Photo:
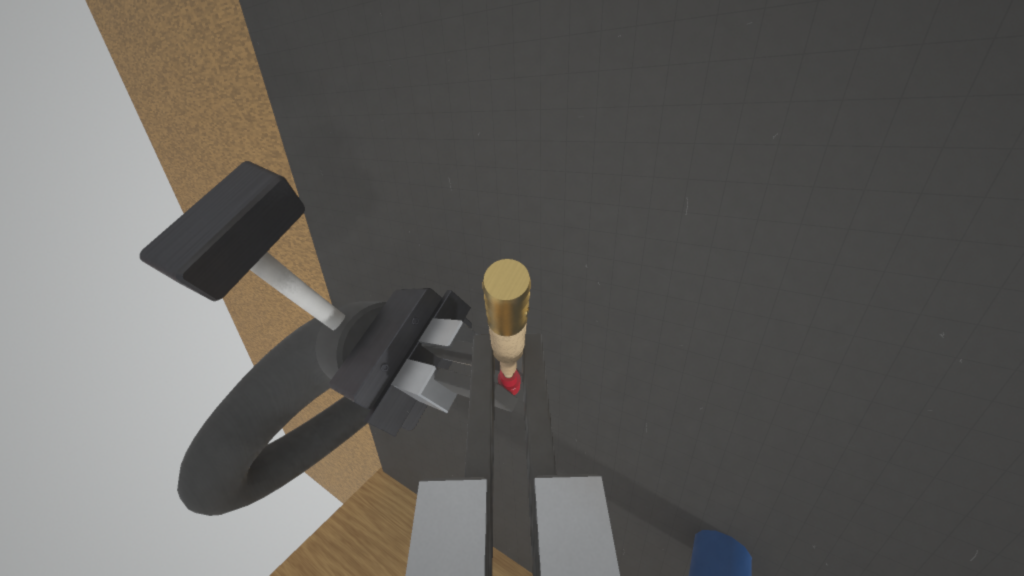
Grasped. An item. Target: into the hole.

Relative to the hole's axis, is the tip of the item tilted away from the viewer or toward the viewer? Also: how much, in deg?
away, 1°
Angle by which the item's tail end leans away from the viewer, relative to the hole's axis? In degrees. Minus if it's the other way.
-1
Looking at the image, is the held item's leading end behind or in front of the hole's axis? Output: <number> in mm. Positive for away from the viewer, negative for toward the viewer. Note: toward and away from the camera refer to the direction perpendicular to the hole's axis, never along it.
-1
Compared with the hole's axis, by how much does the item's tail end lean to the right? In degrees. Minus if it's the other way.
+1
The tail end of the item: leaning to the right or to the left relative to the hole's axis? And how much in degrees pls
right, 1°
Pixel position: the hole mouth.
(508, 372)
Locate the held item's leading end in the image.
(508, 373)
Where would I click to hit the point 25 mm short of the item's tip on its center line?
(508, 356)
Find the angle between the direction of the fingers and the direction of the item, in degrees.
72°
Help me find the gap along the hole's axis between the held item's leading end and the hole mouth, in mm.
2 mm
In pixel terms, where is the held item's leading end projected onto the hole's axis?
(508, 371)
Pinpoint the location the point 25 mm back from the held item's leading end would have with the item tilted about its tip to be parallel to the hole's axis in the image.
(507, 355)
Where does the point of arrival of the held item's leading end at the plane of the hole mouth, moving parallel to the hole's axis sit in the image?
(508, 374)
